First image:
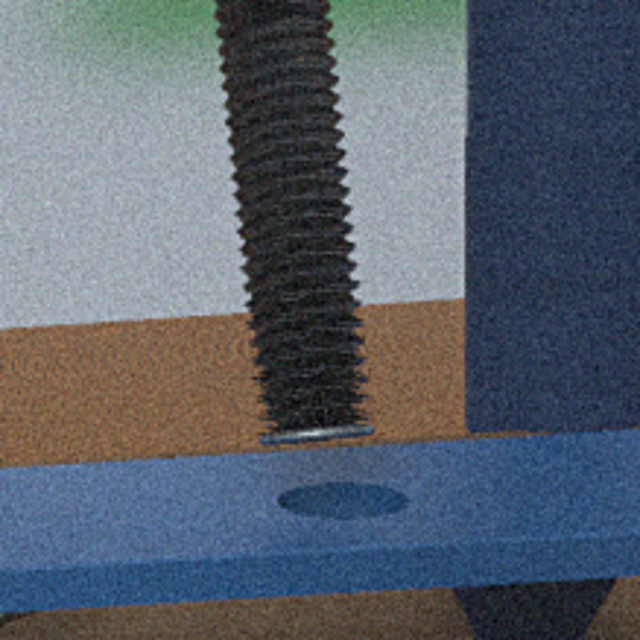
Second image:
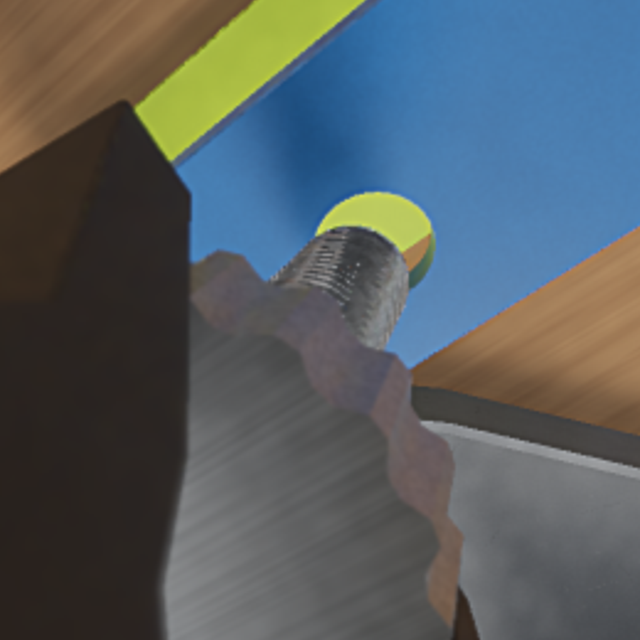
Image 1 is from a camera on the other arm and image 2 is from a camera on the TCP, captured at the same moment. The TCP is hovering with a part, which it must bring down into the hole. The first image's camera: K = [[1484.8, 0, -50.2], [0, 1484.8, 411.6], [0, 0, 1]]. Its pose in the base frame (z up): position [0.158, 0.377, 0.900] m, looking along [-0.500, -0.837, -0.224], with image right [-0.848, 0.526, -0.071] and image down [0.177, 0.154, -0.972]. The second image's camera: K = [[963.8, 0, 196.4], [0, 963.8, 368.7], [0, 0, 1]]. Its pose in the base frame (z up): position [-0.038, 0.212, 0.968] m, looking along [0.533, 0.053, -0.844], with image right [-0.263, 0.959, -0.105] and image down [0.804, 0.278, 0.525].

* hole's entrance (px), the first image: [342, 500]
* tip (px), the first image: [316, 440]
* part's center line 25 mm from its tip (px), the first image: [297, 257]
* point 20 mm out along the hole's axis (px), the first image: [340, 355]
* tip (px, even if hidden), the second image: [352, 279]
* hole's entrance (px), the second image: [373, 249]
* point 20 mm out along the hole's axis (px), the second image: [381, 315]
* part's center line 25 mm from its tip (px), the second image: [315, 330]
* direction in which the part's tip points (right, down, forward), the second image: [0.31, -0.32, 0.90]
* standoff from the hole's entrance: 8.2 mm
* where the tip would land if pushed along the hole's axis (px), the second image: [350, 254]
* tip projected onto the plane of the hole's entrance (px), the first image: [317, 498]
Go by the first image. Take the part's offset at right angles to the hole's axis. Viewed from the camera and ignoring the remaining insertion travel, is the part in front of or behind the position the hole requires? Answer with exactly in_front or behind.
behind
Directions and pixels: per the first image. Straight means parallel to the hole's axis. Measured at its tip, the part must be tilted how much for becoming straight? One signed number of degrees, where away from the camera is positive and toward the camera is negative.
+16°
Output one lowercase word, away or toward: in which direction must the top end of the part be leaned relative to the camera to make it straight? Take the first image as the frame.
toward
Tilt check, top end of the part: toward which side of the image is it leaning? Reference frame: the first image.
Left
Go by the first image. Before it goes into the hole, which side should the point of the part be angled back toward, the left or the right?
It should be angled back toward the left.
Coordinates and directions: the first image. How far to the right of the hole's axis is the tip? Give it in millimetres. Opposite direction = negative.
-3.3
